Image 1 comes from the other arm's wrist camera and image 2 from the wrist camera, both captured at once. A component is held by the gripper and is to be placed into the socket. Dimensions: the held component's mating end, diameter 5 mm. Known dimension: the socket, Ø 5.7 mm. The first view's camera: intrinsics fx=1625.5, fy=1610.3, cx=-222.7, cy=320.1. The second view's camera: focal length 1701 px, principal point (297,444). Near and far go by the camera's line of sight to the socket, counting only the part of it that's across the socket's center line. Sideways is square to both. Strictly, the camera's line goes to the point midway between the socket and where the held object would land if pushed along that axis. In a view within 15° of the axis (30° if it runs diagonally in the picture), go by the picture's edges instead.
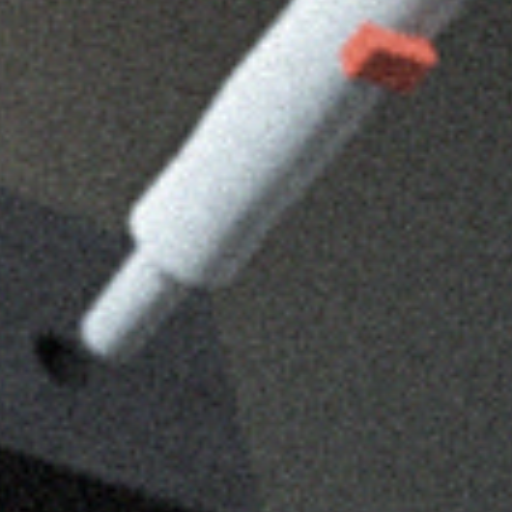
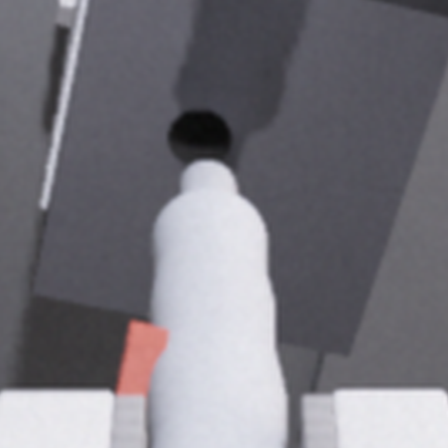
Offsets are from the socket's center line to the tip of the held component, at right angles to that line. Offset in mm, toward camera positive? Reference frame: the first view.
-2.9 mm
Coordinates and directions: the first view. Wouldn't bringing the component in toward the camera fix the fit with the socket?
Yes
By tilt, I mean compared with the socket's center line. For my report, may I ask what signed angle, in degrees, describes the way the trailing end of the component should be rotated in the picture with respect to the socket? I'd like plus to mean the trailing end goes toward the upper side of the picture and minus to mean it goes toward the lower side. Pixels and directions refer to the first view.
-7°
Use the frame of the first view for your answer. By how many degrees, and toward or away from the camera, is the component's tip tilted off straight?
7 degrees, away from the camera.
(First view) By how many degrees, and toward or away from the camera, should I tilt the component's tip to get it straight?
7 degrees, toward the camera.
